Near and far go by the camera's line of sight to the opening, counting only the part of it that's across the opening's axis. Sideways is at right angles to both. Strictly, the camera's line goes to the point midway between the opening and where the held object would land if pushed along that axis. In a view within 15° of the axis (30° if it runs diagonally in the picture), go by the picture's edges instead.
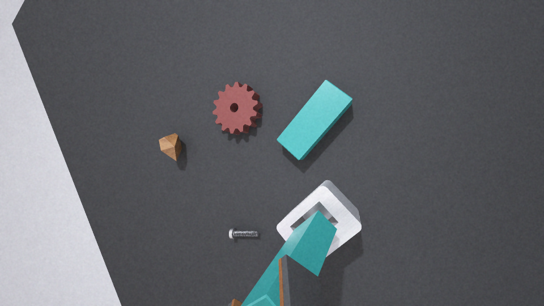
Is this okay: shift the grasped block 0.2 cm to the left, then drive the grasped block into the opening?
Not yet. Swing the grasped block's rear end 3° to the right and 20° toward the viewer, pivoting on its tip. Then make that move, and guide it straight in.

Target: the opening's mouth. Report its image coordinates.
(313, 224)

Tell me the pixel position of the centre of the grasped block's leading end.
(314, 228)

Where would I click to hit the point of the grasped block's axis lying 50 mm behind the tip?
(283, 283)

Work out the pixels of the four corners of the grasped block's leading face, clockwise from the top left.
(295, 229), (318, 210), (335, 228), (310, 245)

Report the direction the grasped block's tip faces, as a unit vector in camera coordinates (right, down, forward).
[0.50, -0.26, 0.82]

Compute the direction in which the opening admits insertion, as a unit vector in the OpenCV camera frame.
[0.35, 0.02, 0.94]

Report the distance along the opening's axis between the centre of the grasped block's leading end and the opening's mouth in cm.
0.9 cm

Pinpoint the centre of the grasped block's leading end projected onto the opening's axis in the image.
(311, 228)

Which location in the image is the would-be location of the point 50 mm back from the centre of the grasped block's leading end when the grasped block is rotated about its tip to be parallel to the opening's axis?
(299, 262)

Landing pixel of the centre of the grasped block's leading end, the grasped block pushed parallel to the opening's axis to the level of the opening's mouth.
(316, 224)
